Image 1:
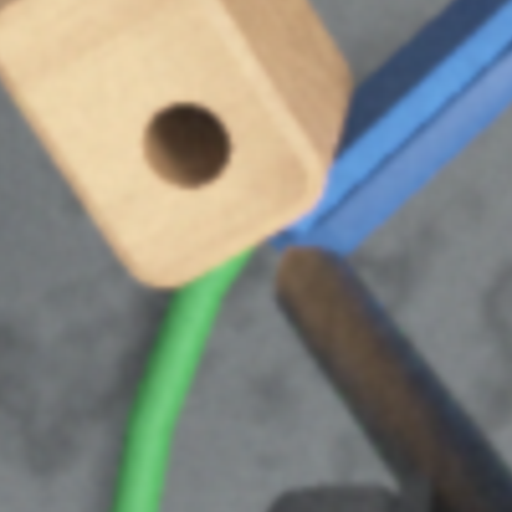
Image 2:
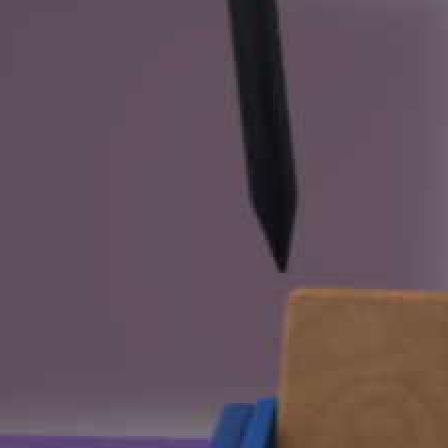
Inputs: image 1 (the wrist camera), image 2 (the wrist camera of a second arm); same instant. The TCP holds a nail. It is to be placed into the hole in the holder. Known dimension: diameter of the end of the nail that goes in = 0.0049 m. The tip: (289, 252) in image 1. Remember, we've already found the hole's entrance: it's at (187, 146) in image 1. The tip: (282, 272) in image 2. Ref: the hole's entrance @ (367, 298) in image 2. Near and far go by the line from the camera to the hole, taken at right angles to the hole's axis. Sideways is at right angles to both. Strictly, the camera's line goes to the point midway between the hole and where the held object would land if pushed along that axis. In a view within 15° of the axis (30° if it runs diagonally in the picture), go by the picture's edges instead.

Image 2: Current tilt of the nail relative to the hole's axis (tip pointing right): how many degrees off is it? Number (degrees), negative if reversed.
+11
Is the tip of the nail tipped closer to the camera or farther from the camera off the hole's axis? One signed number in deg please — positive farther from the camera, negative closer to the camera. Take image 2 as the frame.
+13
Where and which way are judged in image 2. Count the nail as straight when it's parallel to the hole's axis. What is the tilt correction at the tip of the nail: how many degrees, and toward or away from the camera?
13° toward the camera
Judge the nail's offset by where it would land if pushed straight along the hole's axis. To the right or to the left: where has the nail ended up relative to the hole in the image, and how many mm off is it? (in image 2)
To the left, 9 mm
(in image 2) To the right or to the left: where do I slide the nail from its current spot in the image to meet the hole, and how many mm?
To the right, 9 mm
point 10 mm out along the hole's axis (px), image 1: (164, 192)
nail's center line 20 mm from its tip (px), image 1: (363, 354)
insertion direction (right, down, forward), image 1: [0.00, -0.37, 0.93]
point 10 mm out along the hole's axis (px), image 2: (373, 202)
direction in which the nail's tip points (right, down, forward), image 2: [0.11, 0.99, 0.02]
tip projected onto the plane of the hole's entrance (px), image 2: (281, 291)
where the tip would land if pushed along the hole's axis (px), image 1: (292, 243)
